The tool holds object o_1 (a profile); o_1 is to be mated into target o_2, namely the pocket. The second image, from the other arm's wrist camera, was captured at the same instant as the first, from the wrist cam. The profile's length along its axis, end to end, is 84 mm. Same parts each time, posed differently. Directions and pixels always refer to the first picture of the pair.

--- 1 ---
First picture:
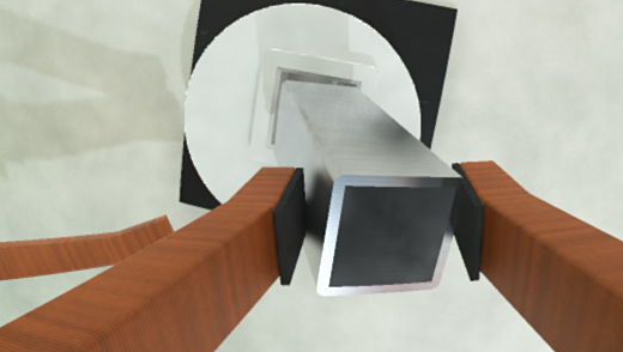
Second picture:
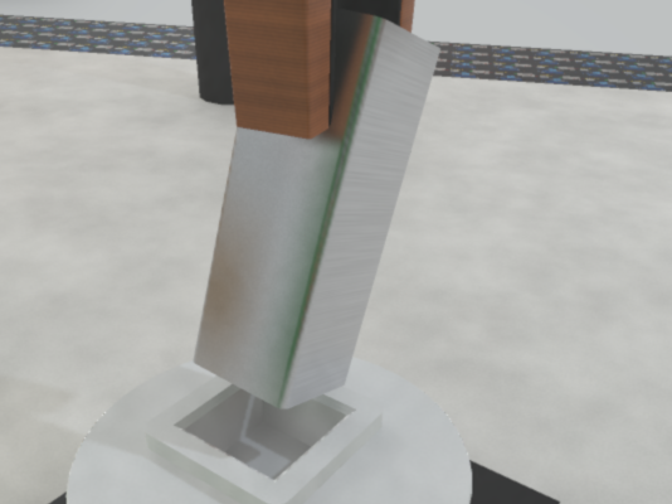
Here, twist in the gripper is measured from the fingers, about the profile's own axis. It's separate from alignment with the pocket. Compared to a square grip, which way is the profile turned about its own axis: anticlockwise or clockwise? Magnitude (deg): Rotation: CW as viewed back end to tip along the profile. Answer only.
Clockwise, 11.7°
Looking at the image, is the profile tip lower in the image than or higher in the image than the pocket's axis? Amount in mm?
Higher, 0.1 mm
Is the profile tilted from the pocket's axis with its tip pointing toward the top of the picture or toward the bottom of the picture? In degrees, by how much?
Up, 5.9°
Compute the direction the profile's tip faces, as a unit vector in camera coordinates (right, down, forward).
[-0.27, -0.21, 0.94]

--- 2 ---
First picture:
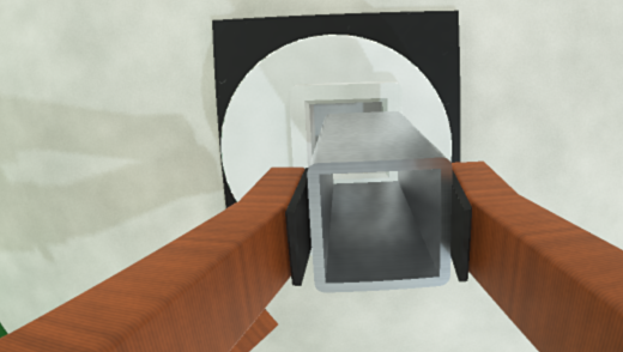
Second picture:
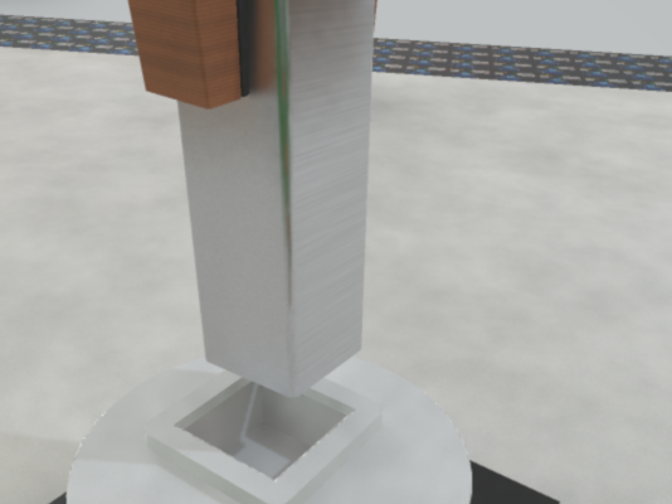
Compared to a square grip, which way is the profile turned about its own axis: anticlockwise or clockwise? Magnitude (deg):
Anticlockwise, 0.1°
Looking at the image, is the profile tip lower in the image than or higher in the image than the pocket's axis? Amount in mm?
Lower, 0.5 mm
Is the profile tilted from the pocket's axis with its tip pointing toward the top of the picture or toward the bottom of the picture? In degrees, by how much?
Down, 2.6°
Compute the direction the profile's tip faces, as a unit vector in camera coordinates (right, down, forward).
[-0.02, -0.04, 1.00]

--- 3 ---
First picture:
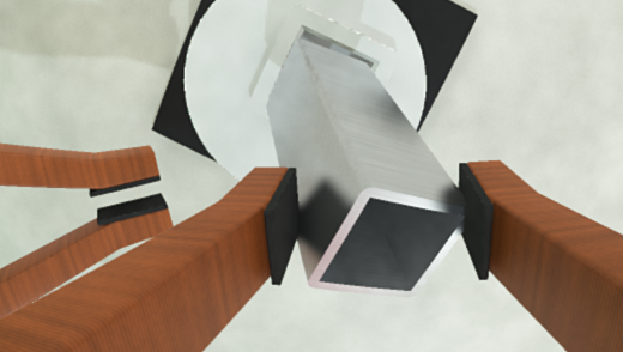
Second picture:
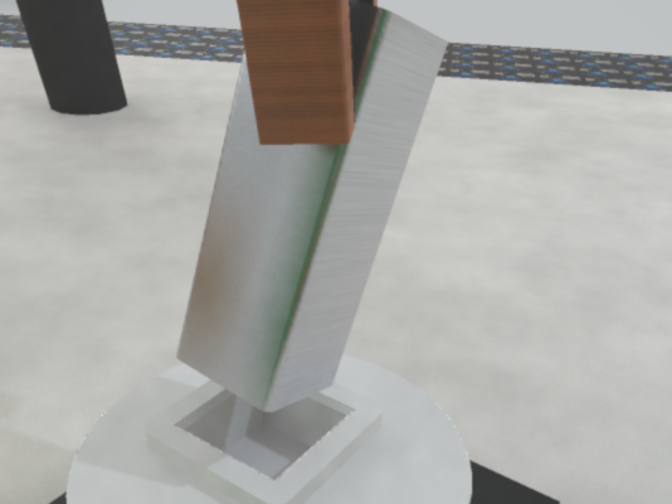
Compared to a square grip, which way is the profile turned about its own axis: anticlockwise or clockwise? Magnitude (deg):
Clockwise, 29.5°
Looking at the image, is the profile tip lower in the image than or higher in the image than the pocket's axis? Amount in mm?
Higher, 1.5 mm
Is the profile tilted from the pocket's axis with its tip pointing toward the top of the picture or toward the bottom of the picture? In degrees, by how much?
Up, 13.5°
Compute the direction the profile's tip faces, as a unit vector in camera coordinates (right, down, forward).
[-0.26, -0.41, 0.87]

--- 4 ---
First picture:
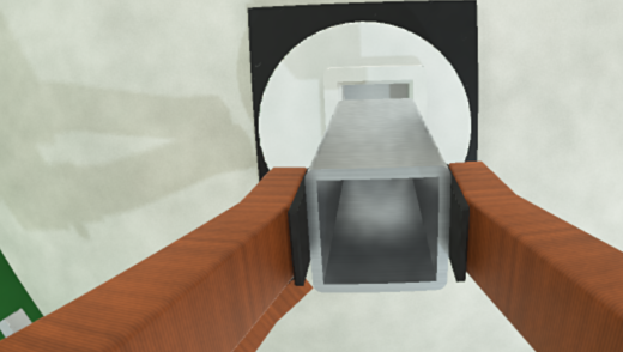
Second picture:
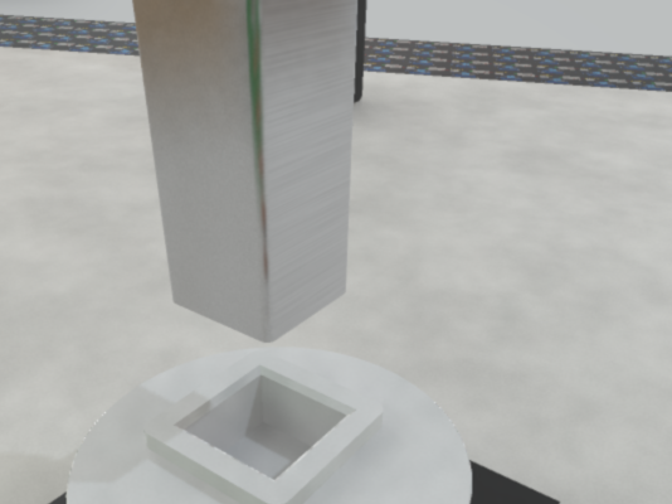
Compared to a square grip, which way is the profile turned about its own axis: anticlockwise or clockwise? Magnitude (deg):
0.0°
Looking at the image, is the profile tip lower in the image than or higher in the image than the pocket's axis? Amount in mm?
0.0 mm
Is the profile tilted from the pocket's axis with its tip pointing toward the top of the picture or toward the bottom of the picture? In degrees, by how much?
0.0°
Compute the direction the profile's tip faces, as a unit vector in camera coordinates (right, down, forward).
[0.04, -0.11, 0.99]

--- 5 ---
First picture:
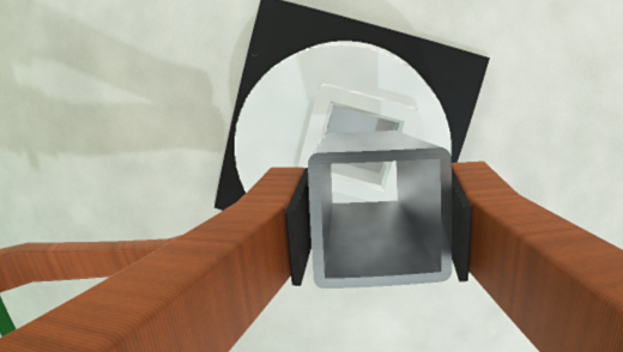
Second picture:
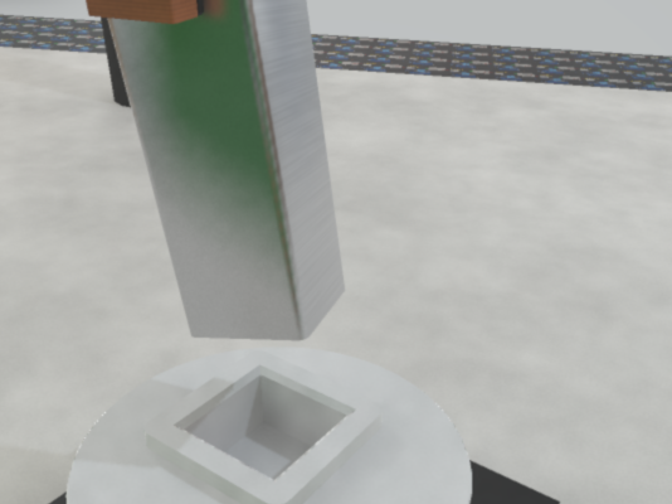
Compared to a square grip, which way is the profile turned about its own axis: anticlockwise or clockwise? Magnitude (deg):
Anticlockwise, 0.4°
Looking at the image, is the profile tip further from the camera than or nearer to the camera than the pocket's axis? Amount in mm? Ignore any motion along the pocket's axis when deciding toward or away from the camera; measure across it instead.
Further, 0.4 mm
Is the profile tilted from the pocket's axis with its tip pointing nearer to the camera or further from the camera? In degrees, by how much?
Further, 11.2°
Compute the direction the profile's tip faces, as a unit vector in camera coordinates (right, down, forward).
[-0.02, 0.08, 1.00]
